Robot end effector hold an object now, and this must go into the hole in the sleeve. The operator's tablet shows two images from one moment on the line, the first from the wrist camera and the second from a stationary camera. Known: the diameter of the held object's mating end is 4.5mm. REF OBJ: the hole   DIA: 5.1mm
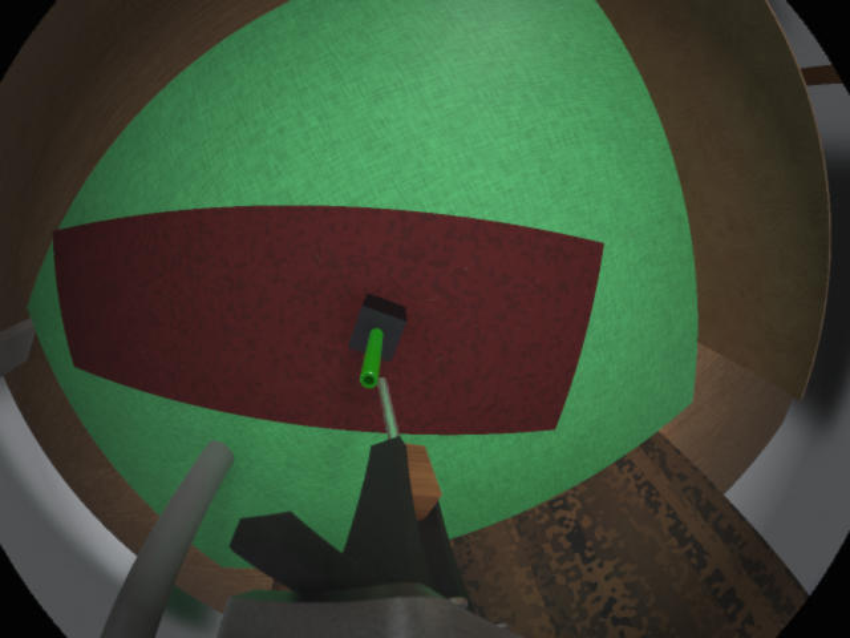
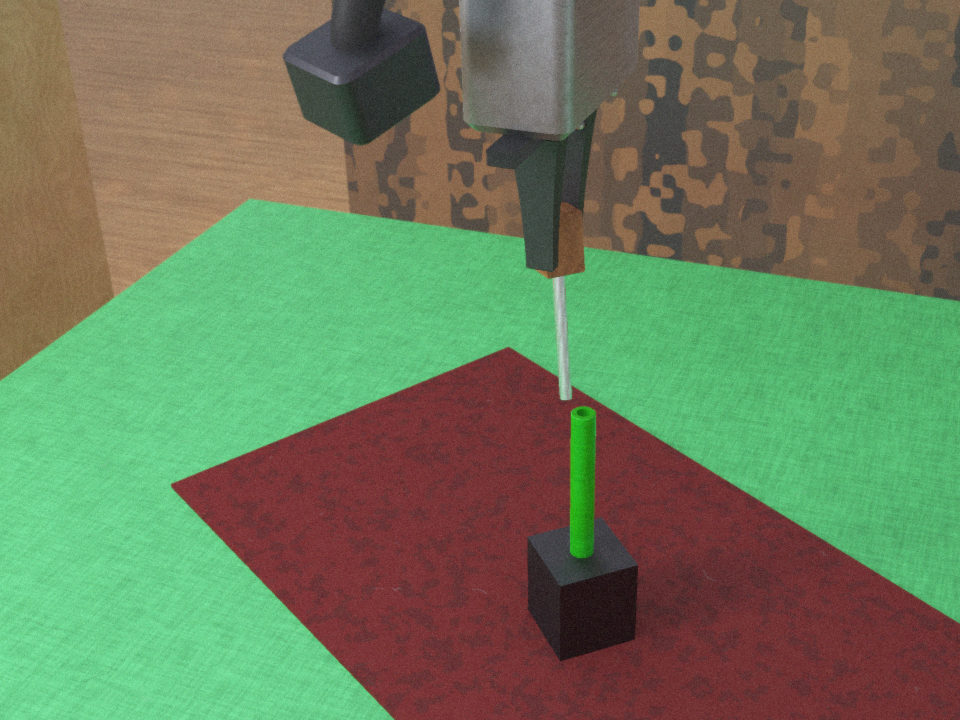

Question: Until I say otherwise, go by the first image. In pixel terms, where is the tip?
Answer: (381, 380)
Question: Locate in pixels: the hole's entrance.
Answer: (368, 380)
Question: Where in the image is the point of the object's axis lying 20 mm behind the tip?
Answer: (387, 405)
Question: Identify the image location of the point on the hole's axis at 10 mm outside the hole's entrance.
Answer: (367, 391)
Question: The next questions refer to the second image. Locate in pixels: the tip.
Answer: (566, 398)
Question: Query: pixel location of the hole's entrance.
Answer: (583, 412)
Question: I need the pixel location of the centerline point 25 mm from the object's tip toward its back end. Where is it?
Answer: (562, 335)
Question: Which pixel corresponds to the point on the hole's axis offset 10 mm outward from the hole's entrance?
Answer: (583, 389)
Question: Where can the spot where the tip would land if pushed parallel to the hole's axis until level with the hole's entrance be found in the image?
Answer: (566, 407)
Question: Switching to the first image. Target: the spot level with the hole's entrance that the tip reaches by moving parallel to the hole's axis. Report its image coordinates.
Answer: (382, 376)
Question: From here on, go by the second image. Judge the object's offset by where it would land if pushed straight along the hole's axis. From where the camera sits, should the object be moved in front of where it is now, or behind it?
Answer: in front
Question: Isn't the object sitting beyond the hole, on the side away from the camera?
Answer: Yes
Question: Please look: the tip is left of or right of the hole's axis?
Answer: left
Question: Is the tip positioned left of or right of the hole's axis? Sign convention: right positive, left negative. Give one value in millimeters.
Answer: -6.4
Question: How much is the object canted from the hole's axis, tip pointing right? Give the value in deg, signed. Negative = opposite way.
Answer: +4
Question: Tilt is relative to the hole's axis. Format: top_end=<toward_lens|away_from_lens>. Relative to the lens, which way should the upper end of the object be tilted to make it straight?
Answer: top_end=toward_lens
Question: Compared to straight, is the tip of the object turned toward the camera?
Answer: Yes
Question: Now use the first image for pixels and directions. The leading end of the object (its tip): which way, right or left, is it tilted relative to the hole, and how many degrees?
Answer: Left, 9°
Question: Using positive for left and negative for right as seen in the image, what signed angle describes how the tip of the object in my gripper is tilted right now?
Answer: 9°
